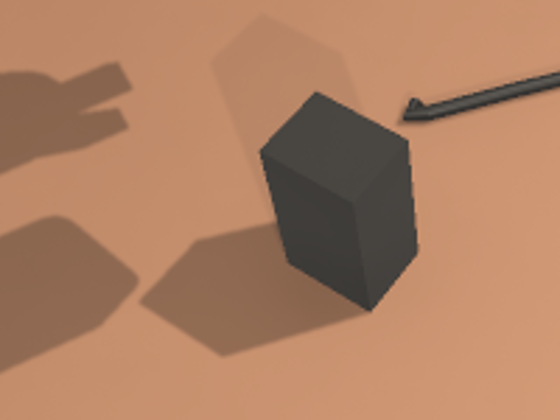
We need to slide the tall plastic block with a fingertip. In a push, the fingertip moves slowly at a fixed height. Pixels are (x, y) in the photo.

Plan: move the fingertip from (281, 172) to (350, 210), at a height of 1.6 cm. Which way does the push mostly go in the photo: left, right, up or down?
right

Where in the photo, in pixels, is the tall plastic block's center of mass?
(344, 205)

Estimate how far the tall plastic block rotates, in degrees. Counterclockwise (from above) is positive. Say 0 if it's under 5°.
-23
